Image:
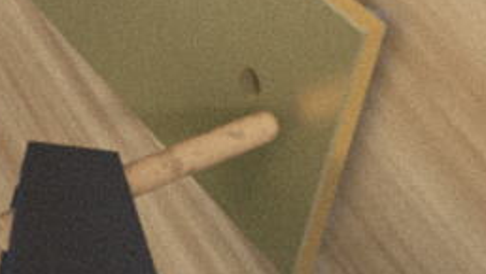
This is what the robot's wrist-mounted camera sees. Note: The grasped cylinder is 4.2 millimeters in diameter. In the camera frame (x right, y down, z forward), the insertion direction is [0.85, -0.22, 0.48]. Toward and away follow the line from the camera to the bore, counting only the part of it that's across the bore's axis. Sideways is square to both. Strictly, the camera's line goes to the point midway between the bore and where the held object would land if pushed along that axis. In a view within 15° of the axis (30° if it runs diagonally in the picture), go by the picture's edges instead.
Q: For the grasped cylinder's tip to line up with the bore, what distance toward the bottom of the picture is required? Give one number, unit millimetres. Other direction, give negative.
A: -6.2
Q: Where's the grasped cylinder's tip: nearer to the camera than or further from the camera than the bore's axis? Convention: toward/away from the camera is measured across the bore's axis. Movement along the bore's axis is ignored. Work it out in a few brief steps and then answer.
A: Tip at [274, 122], bore at [249, 82]
Gap along the axis ≈ 1.4 mm
Pushed straight in, it lands at [282, 119]
Its miss has a component of 15.6 px nearer to the camera
Scale that way ≈ 4.28 px/mm
Offset = 15.6 / 4.28 = 3.6 mm
So: nearer
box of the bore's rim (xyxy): [239, 66, 260, 97]
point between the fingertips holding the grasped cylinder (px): [62, 173]
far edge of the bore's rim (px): [241, 85]
